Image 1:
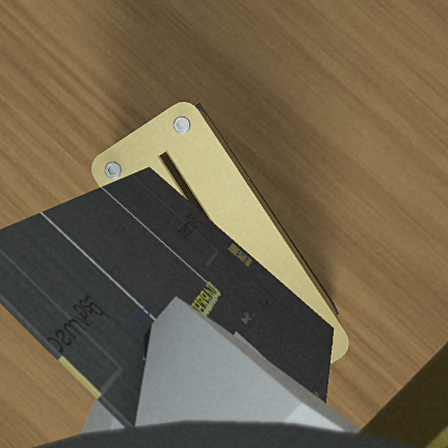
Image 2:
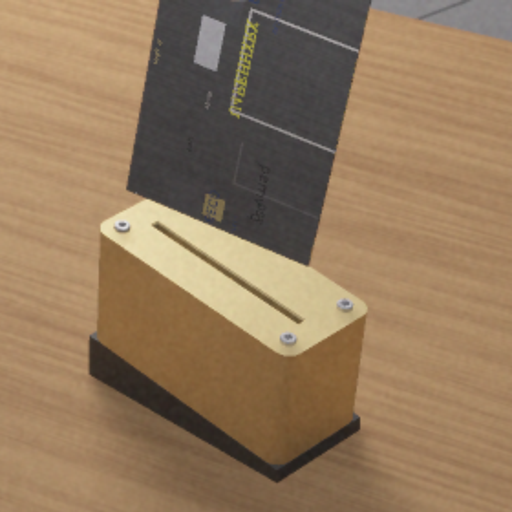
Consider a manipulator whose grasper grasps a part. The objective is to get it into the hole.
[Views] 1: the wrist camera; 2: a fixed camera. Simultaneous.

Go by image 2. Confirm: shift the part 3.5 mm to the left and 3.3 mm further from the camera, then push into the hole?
No. That move goes the wrong way. Swing the part's back end 6° to the left and 7° nearer to the camera, pivoting on its tip. Turn it 17° clockwise, as seen from its back end. Shift the part 3.5 mm to the right and 3.3 mm further from the camera. Then slide it straight in.
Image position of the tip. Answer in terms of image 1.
(237, 245)
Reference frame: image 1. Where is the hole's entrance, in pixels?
(221, 245)
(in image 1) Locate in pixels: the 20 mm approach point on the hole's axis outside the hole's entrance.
(217, 257)
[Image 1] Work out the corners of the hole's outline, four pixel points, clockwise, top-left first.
(159, 156), (166, 152), (287, 339), (280, 343)
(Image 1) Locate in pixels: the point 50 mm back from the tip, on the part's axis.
(186, 314)
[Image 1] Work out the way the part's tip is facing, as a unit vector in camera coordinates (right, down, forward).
[0.32, -0.02, 0.95]
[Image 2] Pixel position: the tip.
(216, 227)
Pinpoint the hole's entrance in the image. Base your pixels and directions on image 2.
(226, 271)
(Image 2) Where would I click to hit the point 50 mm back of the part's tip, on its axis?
(252, 52)
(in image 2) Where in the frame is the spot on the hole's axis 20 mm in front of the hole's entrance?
(231, 210)
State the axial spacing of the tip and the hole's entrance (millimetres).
16.4 mm
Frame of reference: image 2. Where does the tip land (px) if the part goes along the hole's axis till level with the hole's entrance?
(212, 278)
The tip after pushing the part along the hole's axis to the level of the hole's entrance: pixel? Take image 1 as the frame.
(238, 236)
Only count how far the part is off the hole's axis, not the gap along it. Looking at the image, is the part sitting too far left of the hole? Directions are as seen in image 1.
No
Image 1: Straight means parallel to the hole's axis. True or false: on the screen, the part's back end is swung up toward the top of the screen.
False
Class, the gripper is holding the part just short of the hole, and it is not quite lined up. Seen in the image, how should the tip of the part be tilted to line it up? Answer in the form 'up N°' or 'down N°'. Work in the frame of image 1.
down 5°
